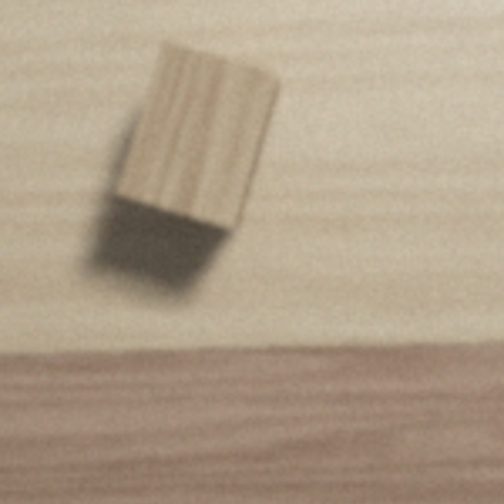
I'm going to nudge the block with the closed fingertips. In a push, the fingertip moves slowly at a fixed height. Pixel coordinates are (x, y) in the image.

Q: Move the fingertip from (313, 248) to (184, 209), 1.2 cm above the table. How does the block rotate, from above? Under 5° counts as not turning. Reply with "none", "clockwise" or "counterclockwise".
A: clockwise

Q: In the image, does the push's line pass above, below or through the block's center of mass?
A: Below it

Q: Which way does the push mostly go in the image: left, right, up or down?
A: left
